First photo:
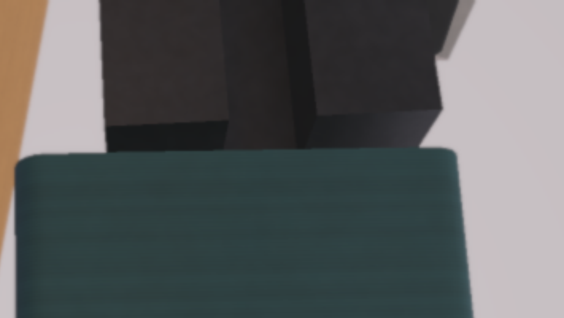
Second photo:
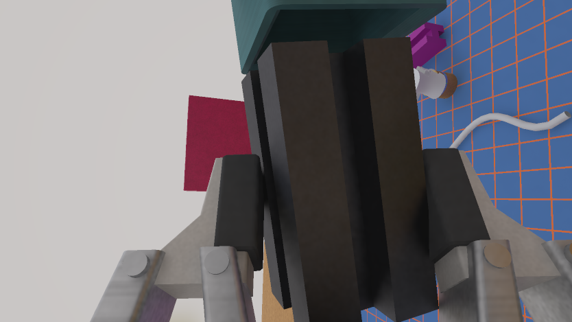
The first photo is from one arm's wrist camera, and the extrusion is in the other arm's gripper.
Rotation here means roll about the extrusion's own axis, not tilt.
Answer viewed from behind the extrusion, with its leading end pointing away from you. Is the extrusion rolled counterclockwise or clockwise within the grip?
clockwise
